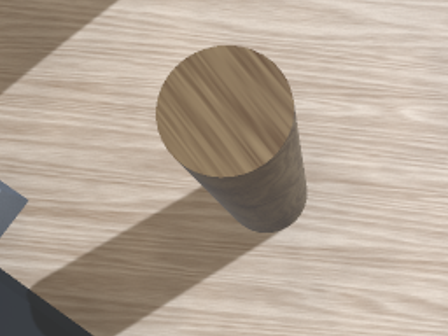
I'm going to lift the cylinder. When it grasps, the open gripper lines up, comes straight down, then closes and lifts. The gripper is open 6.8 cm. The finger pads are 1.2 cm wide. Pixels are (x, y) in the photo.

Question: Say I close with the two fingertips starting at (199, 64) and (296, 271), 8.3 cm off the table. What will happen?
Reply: It's held firmly, and lifts cleanly.
